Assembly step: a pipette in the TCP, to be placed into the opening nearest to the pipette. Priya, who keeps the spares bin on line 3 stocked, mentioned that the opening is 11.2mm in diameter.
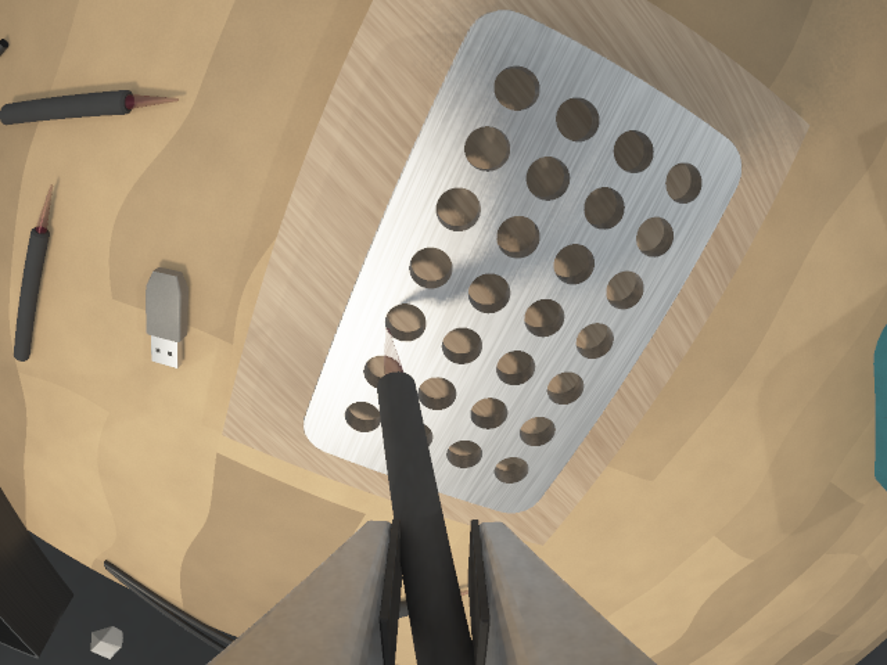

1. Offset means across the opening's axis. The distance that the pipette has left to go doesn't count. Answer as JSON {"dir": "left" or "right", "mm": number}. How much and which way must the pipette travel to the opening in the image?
{"dir": "right", "mm": 4.3}
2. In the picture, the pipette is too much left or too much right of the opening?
Too much left
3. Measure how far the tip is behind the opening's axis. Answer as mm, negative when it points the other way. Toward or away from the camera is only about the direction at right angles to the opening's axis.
-1.0
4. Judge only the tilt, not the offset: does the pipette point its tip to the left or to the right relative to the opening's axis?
Left
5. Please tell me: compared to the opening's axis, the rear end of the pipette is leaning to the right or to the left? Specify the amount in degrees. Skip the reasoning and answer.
Right, 13.1 degrees
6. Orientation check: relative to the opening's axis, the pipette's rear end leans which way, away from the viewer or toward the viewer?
Away
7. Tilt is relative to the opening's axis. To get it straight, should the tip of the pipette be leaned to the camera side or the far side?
Lean it 10.6° to the far side.
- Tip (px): (387, 329)
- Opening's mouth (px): (405, 323)
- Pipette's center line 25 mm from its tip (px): (398, 399)
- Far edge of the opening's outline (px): (401, 341)
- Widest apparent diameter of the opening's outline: 42 px
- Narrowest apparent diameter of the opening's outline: 38 px
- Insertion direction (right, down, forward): [0.00, -0.41, 0.91]
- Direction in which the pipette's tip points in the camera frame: [-0.18, -0.60, 0.78]
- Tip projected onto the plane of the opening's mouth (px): (390, 316)
